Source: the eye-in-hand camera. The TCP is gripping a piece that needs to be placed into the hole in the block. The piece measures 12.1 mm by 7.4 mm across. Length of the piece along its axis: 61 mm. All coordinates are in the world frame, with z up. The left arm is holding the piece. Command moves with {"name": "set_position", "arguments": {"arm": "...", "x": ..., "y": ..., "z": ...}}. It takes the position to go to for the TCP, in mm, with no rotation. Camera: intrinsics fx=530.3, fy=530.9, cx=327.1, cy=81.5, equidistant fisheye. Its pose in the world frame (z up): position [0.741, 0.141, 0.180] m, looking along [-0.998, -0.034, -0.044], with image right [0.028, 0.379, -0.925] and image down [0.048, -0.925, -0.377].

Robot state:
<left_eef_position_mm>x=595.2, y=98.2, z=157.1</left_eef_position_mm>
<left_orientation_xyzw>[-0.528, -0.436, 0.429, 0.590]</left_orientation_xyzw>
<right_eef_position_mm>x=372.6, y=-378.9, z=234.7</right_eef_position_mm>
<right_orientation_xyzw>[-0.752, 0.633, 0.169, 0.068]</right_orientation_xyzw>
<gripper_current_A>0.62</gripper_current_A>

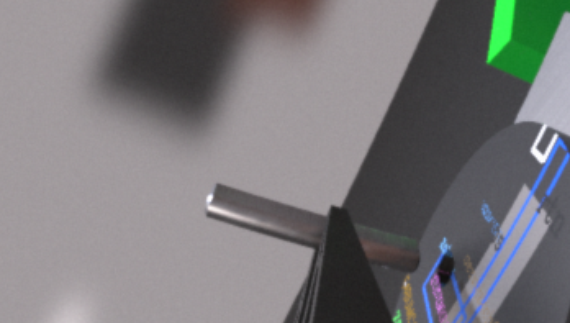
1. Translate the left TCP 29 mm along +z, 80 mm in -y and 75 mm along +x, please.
{"name": "set_position", "arguments": {"arm": "left", "x": 670.2, "y": 18.2, "z": 186.1}}
